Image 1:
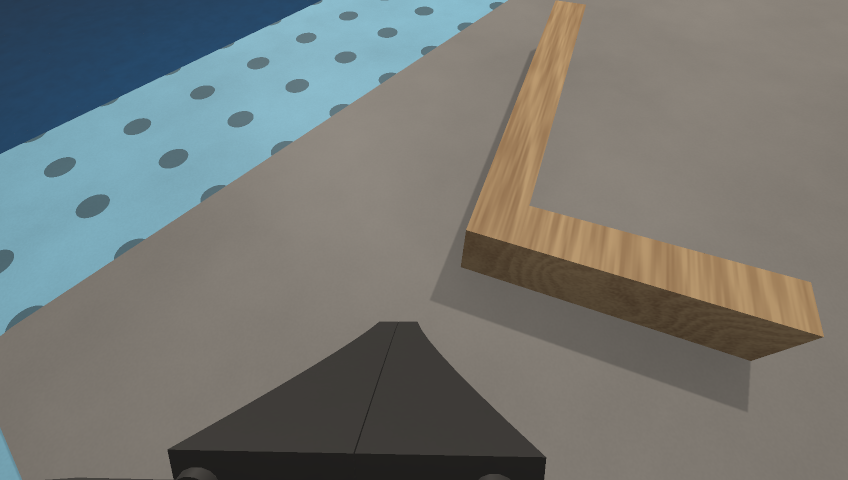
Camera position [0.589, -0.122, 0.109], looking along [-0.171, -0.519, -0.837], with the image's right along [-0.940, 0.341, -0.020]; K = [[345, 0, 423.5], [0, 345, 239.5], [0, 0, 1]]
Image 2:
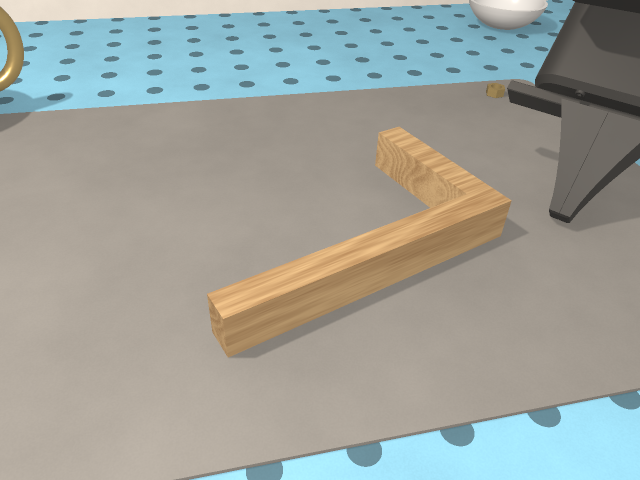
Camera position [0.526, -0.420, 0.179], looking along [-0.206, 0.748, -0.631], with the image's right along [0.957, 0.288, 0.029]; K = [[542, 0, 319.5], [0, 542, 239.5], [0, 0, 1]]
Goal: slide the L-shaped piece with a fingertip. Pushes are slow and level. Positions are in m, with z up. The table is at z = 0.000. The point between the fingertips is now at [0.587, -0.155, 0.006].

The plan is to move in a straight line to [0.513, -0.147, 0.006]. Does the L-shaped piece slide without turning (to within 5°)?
No.
